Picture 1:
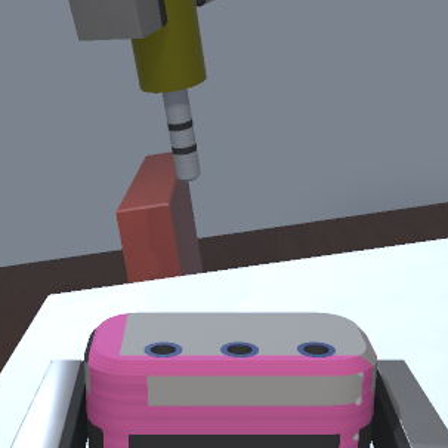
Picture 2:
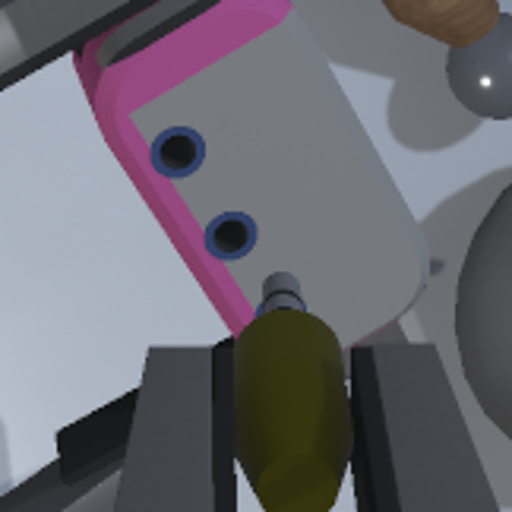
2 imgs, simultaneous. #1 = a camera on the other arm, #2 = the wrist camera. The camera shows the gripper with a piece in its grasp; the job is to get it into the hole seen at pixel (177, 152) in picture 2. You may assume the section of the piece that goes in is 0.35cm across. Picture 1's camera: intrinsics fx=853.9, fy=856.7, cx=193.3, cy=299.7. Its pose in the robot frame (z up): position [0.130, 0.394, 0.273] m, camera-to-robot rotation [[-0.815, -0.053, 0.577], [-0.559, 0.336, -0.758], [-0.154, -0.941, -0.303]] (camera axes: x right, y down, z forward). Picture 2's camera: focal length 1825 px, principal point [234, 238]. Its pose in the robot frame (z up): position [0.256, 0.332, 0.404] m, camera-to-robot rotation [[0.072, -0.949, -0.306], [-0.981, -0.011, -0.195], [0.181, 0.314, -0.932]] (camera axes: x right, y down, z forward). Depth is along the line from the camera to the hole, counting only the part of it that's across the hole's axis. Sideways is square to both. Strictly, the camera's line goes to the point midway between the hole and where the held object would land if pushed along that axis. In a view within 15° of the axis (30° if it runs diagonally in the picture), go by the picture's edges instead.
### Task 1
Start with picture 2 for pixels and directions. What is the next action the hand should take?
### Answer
Tilt the piece's back end 10° to the right and 8° further from the camera, pivoting on its tip. Shift the piece 3.0 mm to the left and 3.8 mm nearer to the camera. Then push it straight in.
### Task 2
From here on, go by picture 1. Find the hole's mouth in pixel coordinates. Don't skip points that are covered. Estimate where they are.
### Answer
[163, 349]
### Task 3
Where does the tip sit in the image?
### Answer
[189, 178]
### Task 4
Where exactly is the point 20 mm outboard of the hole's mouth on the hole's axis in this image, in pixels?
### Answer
[161, 221]
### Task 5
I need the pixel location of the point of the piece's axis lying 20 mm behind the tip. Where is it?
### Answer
[165, 37]
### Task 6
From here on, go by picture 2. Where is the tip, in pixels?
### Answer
[281, 286]
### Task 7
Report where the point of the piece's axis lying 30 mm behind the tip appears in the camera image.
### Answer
[295, 458]
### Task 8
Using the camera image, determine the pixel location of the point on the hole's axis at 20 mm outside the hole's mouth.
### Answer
[220, 241]
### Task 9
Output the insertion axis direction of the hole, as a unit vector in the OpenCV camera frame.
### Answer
[-0.23, -0.45, 0.86]
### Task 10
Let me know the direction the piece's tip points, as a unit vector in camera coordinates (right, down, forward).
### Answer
[-0.01, -0.41, 0.91]
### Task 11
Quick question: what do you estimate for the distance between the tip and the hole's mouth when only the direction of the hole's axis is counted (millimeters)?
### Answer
25.7 mm
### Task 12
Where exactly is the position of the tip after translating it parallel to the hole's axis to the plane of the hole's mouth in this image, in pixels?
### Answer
[219, 168]
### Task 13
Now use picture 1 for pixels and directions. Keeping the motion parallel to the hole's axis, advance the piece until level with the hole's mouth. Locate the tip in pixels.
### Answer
[189, 342]
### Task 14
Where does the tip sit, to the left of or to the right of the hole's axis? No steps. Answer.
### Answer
Right
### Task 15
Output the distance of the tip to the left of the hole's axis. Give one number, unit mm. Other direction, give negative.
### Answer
-4.1
